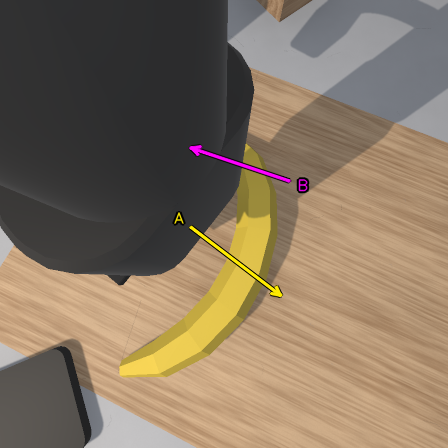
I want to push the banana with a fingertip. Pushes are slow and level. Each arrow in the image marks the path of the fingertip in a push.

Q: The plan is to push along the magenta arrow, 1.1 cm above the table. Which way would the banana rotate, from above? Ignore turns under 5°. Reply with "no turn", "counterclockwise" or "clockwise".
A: counterclockwise
